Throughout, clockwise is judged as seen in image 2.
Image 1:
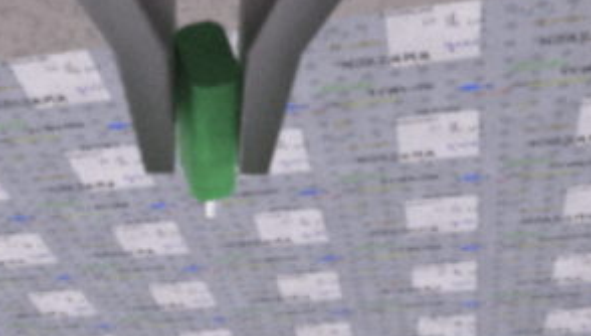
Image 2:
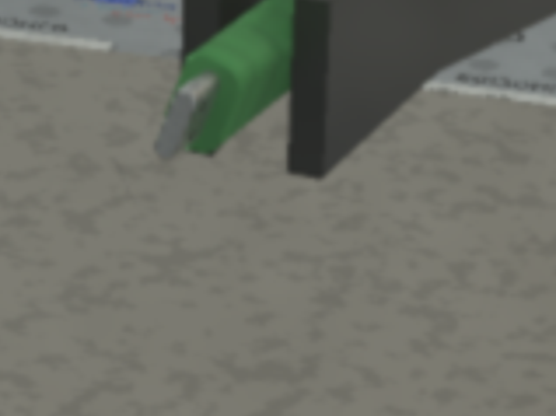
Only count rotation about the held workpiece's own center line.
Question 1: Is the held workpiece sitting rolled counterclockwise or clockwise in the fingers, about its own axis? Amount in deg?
clockwise, 17°
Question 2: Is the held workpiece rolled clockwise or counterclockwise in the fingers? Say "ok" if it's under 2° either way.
clockwise
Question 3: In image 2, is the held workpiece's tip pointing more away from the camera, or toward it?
toward
